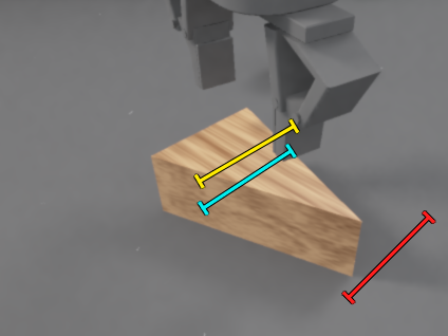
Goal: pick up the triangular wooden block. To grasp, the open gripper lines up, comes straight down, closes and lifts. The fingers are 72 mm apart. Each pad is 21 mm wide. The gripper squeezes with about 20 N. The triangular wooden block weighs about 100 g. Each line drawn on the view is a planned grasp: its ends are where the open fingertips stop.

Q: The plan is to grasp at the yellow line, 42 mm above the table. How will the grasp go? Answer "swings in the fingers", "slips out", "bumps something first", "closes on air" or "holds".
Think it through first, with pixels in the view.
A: Open fingertips: (199, 181) and (294, 126)
Way in: clear.
Between the pads: nothing. They close 3 mm short of it.
Answer: closes on air
